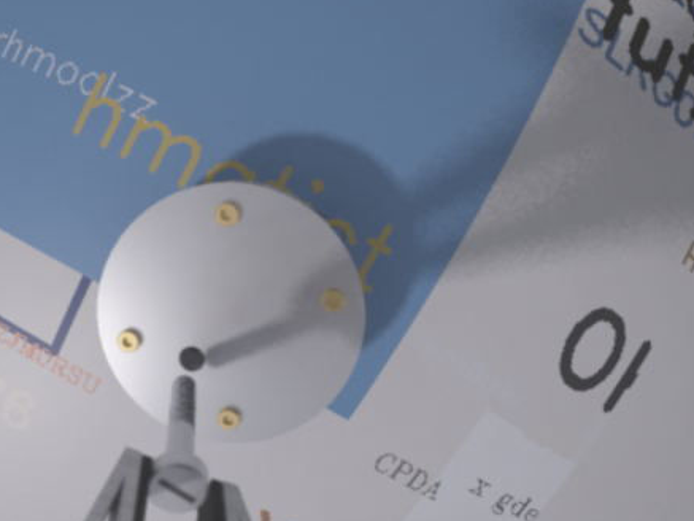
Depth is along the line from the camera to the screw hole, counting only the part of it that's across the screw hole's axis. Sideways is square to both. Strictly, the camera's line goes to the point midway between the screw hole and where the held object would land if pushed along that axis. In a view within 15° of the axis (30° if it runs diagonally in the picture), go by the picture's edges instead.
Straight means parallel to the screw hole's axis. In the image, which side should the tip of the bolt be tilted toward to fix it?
Right
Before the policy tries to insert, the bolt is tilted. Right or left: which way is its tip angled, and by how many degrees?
Left, 9 degrees
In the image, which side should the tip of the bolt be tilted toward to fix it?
Right
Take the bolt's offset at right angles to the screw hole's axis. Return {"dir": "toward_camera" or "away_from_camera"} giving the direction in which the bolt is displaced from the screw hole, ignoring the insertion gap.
{"dir": "away_from_camera"}
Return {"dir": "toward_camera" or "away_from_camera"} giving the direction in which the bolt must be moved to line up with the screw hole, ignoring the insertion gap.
{"dir": "toward_camera"}
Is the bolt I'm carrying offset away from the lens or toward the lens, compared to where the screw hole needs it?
It's offset away from the lens.
